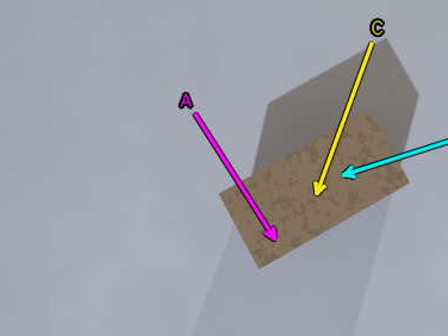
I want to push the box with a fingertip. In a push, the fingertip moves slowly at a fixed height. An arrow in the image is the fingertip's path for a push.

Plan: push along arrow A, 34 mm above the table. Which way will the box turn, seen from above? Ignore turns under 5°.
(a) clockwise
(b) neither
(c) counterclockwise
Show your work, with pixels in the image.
The push goes from (195, 114) to (274, 238).
In the image, it goes mostly down.
The center of mass is at (319, 182).
The push's line passes left of the center of mass.
Pushing down, left of the center of mass, turns it counterclockwise.
Answer: c
